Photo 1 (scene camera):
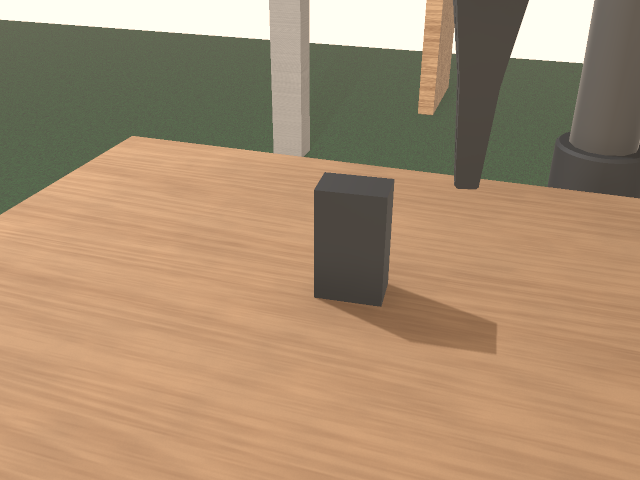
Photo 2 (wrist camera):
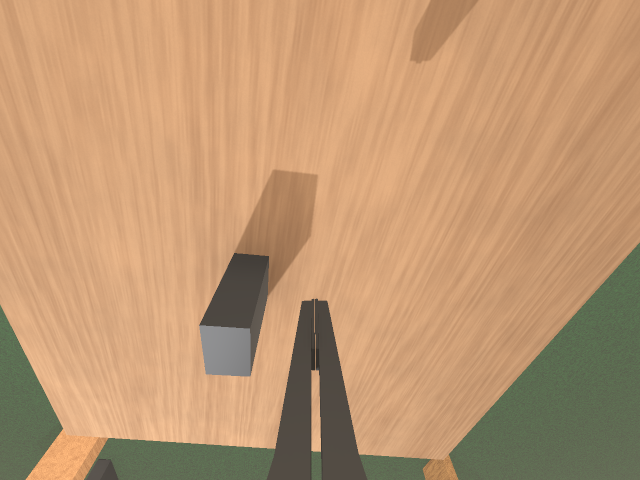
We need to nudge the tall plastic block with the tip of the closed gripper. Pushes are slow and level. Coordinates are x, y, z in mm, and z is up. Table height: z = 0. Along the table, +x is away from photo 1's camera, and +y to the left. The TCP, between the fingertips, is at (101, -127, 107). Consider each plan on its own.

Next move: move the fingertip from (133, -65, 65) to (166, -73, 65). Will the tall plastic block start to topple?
Yes.

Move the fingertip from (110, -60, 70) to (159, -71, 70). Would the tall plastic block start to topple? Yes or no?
Yes

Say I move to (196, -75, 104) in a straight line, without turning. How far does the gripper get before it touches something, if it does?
All the way

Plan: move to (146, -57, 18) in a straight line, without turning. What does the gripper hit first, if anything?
The tall plastic block

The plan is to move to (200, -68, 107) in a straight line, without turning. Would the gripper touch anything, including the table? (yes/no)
no
